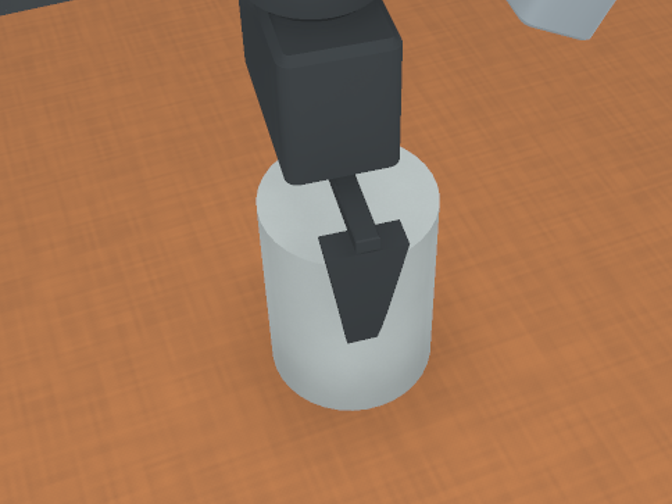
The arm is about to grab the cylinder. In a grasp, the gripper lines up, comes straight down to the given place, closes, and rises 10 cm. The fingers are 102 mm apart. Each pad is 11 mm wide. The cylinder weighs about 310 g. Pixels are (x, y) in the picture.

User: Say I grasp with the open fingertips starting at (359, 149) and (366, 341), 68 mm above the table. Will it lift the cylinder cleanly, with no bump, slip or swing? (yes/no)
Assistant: yes
